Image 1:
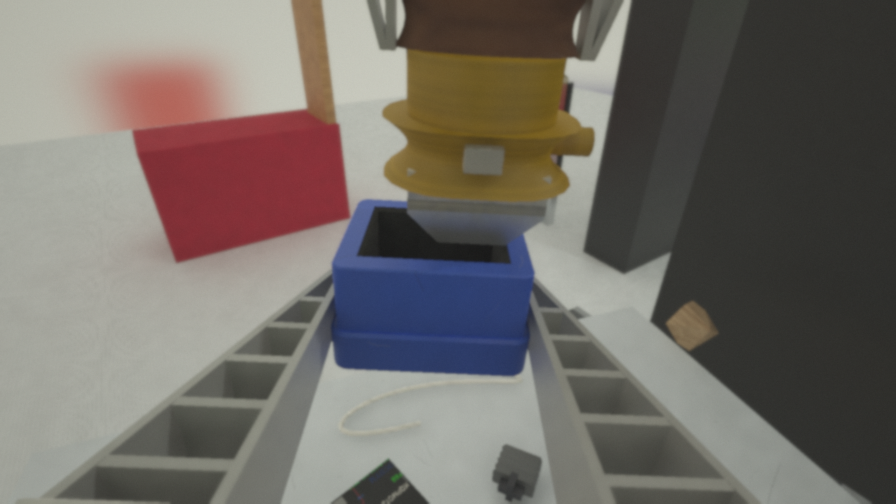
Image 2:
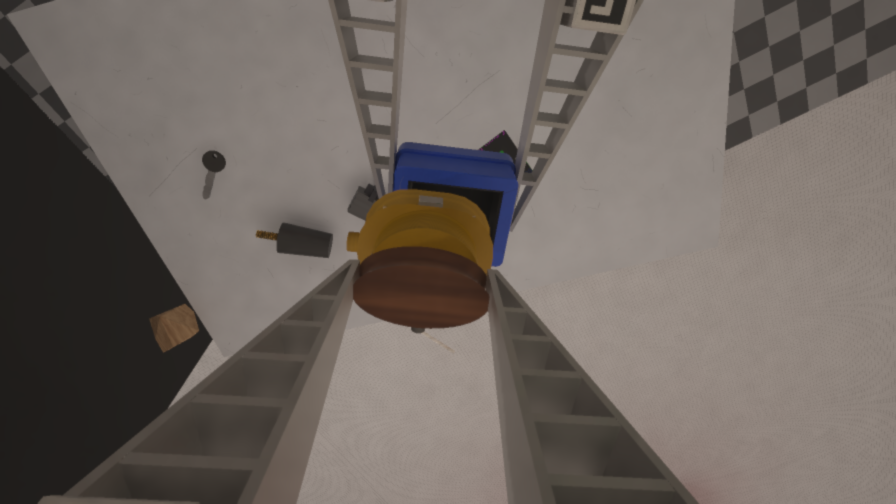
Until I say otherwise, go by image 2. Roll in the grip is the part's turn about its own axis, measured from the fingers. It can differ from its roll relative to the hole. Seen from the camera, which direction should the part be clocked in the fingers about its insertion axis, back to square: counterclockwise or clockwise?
counterclockwise
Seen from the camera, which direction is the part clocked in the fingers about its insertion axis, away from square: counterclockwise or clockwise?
clockwise
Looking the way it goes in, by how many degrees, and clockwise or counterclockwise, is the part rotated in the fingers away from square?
It's rotated 2° clockwise away from square.
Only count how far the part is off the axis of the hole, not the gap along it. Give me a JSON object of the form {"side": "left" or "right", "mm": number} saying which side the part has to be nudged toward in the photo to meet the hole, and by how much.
{"side": "right", "mm": 8.5}
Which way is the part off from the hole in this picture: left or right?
left
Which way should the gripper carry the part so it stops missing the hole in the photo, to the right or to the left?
It should carry it to the right.
